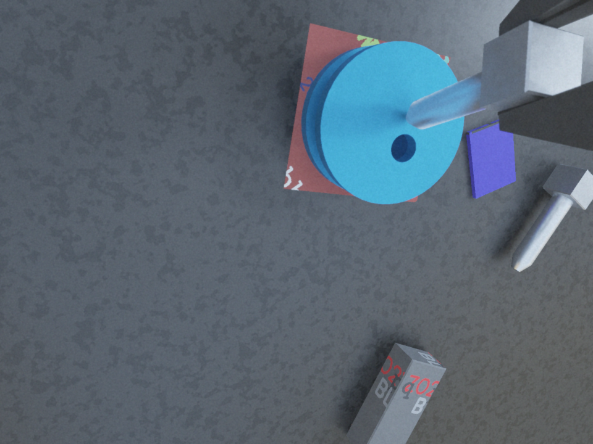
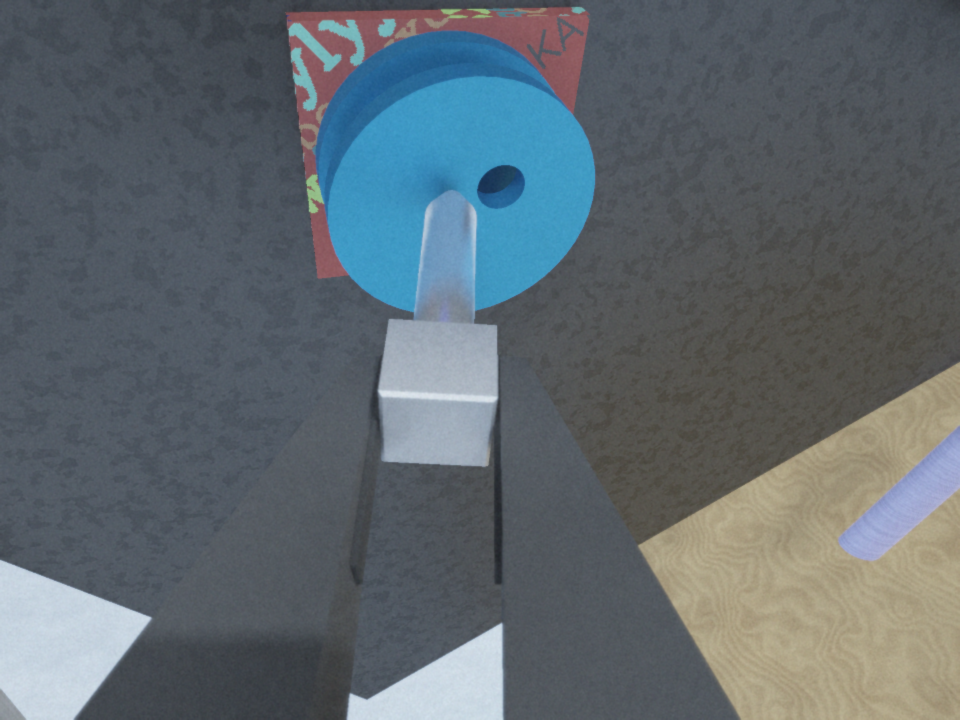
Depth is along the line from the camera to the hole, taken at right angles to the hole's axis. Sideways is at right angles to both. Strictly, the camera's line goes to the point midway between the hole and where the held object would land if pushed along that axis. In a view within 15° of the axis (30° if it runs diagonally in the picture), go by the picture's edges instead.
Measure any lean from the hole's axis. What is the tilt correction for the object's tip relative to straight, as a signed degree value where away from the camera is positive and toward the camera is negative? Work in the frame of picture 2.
-6°
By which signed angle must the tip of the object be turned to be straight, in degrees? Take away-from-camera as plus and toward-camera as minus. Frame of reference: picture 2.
-6°
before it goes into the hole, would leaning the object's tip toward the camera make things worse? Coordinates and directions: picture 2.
no
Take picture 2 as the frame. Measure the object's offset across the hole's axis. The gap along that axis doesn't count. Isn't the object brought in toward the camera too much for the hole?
Yes
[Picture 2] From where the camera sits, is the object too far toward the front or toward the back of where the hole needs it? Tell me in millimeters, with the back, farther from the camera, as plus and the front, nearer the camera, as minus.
-4 mm
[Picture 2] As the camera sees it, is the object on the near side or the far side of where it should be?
the near side
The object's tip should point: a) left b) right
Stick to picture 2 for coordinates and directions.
a
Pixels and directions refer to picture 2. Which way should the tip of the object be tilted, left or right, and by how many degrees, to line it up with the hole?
Left, 15 degrees
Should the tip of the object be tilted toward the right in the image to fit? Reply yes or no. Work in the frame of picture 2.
no
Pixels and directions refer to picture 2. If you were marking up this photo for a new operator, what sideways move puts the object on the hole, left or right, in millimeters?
Right, 10 mm
